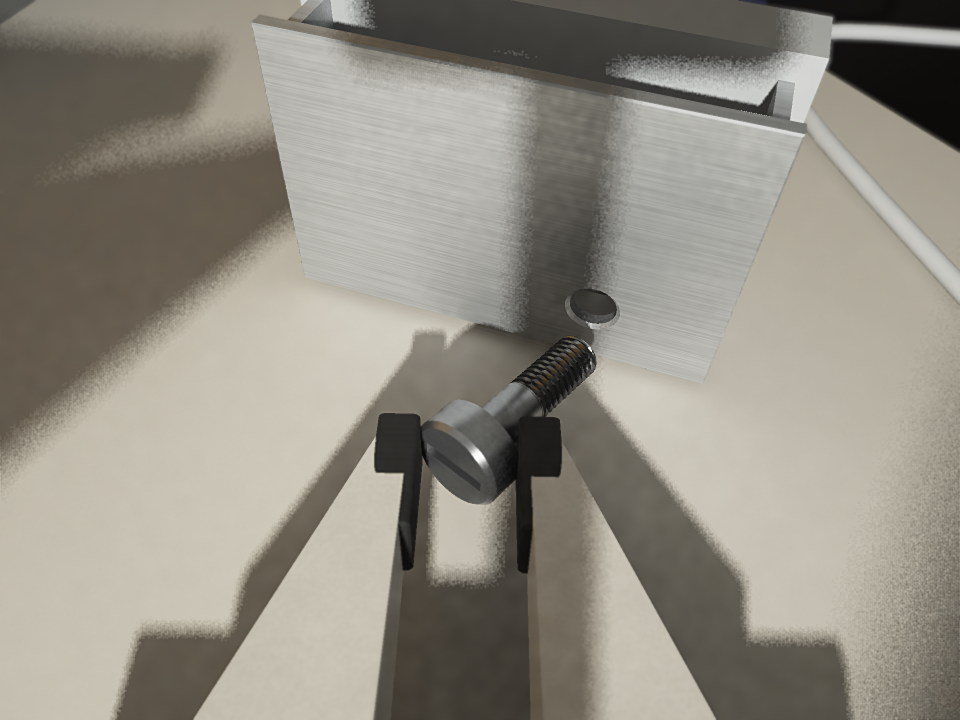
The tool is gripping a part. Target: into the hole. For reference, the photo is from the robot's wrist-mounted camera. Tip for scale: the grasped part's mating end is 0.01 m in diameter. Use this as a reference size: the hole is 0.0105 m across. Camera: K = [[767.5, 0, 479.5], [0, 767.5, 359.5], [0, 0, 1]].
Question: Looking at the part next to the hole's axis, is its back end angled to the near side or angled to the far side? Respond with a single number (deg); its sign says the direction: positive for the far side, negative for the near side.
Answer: -3
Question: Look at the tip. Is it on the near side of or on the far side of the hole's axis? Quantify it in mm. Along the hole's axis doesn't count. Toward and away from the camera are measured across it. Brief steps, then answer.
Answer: Tip at (578, 354), hole at (592, 309)
Gap along the axis ≈ 11.9 mm
Pushed straight in, it lands at (591, 315)
Its miss has a component of 5.8 px to the far side
Scale that way ≈ 3.17 px/mm
Offset = 5.8 / 3.17 = 1.8 mm
Answer: 1.8 mm to the far side
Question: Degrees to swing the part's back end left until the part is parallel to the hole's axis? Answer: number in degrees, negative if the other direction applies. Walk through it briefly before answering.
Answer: Tip at (578, 354)
30 mm back along its center line: (486, 436)
If it were straight, that would be at (539, 470)
The difference has a component of 61.1 px left
At about 5.34 px/mm, that's 61.1 / 5.34 = 11.4 mm
Its back end leans asin(11.4 / 30) = 22° that way, so its tip points right
Answer: -22
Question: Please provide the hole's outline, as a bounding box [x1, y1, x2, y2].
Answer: [568, 291, 615, 326]
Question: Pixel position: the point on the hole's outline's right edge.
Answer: (615, 316)
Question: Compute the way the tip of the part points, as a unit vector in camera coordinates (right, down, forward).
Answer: [0.65, -0.52, 0.55]
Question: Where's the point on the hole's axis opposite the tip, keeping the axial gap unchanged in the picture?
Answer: (579, 348)
